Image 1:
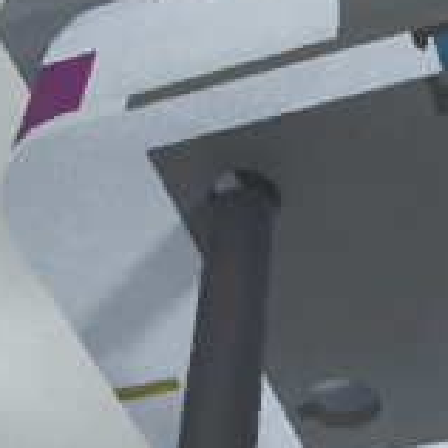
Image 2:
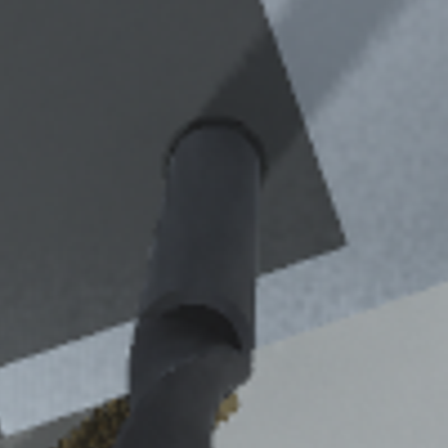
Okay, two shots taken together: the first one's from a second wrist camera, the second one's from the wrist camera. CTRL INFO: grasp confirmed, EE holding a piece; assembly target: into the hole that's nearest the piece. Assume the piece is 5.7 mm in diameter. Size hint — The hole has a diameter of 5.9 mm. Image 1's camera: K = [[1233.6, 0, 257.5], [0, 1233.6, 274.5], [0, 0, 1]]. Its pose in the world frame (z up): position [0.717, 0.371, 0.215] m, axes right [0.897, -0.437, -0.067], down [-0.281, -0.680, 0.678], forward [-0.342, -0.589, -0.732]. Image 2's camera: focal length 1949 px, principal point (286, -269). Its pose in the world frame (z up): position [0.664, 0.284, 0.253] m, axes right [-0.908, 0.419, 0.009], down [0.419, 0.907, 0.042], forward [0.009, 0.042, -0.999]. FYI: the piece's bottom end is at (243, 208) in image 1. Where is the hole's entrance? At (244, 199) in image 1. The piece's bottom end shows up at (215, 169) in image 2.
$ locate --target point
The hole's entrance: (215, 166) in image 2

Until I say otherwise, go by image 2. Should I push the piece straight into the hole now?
Yes. It's lined up and straight, so slide it straight in.
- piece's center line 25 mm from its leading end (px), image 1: (219, 430)
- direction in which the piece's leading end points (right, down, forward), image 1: [0.06, -0.68, 0.73]
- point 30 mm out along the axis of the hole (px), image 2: (198, 334)
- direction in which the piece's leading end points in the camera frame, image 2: [0.00, -0.04, 1.00]
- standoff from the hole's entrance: 1.1 mm
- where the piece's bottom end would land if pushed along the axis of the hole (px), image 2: (215, 164)
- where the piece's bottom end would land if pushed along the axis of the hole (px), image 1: (244, 200)
